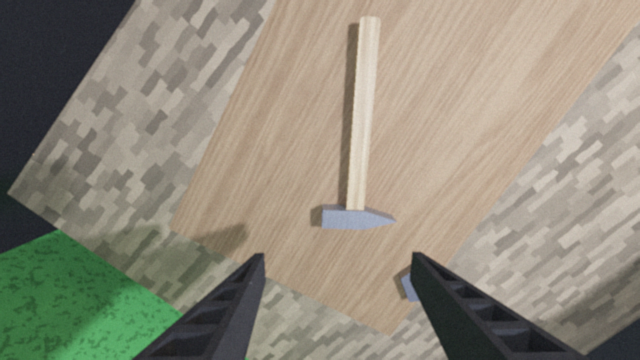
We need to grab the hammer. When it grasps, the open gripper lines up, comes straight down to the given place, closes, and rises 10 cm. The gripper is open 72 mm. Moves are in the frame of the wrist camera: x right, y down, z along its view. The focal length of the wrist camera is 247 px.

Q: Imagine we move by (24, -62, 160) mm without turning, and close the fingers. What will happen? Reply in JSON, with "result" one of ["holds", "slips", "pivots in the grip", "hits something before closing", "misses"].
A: {"result": "holds"}

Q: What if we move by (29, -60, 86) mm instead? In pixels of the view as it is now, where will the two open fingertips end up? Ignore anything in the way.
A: (322, 159) and (407, 159)

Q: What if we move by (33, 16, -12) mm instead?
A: (332, 312) and (493, 310)

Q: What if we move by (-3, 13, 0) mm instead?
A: (259, 293) and (405, 292)

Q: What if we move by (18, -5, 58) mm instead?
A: (306, 232) and (405, 231)

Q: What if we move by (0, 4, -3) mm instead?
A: (263, 278) and (413, 276)

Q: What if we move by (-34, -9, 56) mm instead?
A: (234, 227) and (335, 226)

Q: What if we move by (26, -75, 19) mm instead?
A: (317, 123) and (443, 123)
